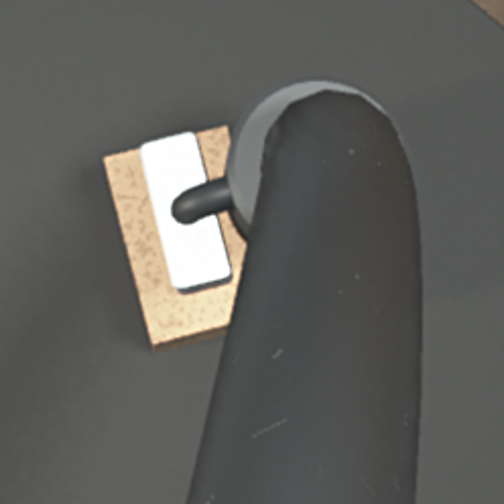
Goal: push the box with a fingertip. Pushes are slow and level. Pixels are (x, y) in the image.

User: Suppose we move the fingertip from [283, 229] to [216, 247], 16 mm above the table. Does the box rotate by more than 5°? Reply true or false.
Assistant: false
